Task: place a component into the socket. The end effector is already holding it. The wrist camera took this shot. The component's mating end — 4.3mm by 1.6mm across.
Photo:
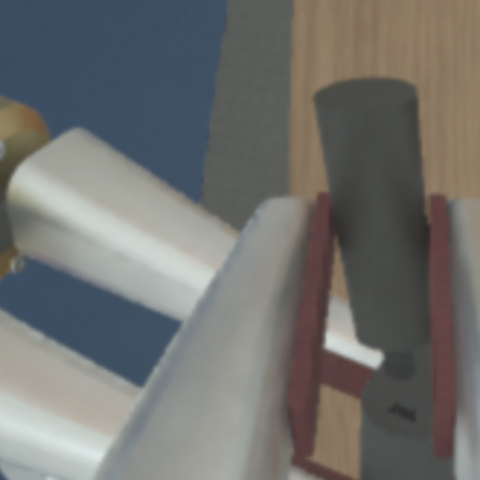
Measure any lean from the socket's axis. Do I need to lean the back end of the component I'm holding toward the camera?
No.
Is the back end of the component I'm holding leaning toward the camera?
Yes.
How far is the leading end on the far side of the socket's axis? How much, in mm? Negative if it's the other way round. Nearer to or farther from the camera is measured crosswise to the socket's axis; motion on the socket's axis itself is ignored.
-1.3
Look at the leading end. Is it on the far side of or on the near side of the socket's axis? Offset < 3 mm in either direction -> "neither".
neither
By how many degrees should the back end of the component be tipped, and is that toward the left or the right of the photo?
7°, toward the right.
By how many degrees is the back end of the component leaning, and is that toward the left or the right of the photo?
7°, toward the left.
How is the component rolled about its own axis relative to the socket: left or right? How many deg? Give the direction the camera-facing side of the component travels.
Hard to tell from this view: probably between 6° left and 28° right. I'd look again from closer, or from another side.
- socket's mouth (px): [403, 411]
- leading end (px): [401, 378]
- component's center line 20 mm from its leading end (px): [388, 283]
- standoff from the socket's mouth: 8.4 mm
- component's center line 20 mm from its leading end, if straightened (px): [409, 267]
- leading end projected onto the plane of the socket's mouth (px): [399, 417]
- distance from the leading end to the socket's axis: 1.4 mm
